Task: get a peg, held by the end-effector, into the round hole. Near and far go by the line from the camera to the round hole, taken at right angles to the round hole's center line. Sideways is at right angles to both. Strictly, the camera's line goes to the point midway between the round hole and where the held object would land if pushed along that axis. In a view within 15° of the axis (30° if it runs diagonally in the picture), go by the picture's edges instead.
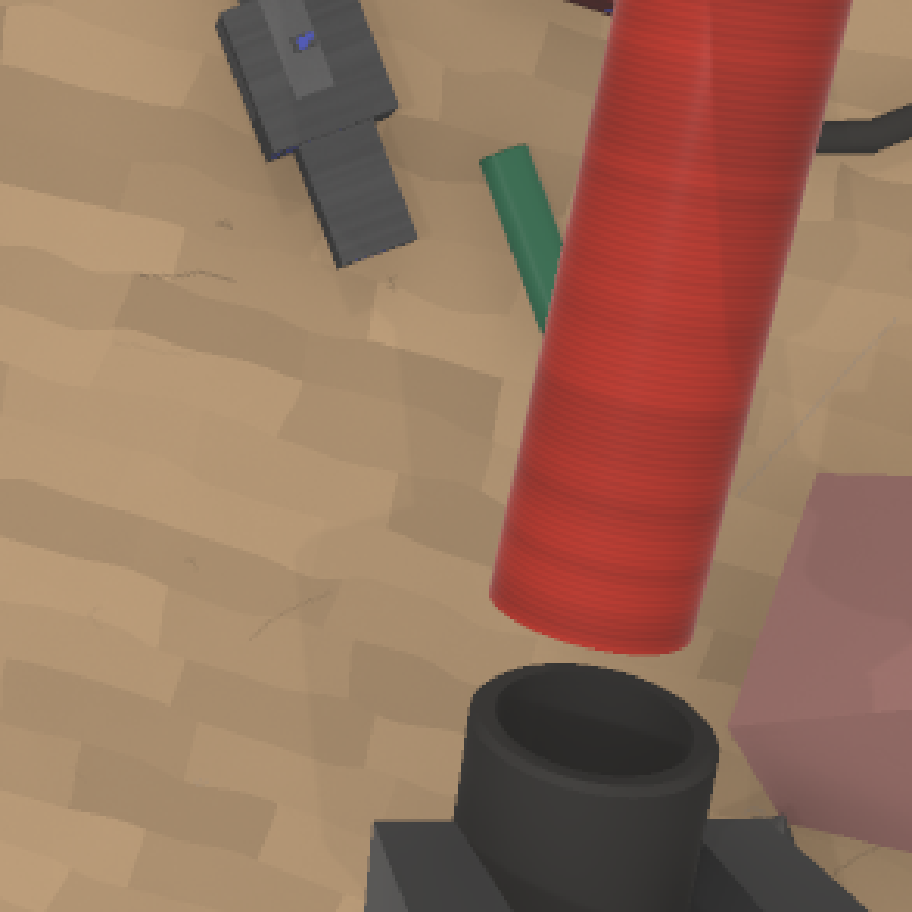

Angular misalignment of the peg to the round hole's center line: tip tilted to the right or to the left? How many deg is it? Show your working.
Tip at [589, 611]
20 mm back along its center line: [680, 222]
If it were straight, that would be at [652, 233]
The difference has a component of 25.9 px to the right
At about 23.25 px/mm, that's 25.9 / 23.25 = 1.1 mm
Its back end leans asin(1.1 / 20) = 3° that way, so its tip points to the left
=> 3 degrees left
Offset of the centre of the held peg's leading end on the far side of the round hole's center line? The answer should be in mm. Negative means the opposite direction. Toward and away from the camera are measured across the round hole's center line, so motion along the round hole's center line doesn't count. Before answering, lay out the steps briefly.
Tip at [589, 611], round hole at [593, 721]
Gap along the axis ≈ 8.8 mm
Pushed straight in, it lands at [564, 759]
Its miss has a component of 43.0 px nearer to the camera
Scale that way ≈ 10.12 px/mm
Offset = 43.0 / 10.12 = 4.2 mm
=> -4.2
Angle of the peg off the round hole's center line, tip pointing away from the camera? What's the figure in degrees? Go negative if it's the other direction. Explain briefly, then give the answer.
If it were straight, the peg would be seen about 61° from end-on
It's seen about 69° from end-on
Its back end leans 69 - 61 = 8° further from the camera, so its tip points nearer to the camera
=> -8
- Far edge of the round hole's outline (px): [600, 675]
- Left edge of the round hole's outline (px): [495, 702]
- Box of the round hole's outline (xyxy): [495, 671, 694, 775]
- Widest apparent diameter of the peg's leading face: 210 px
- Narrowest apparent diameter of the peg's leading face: 69 px
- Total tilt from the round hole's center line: 8 degrees
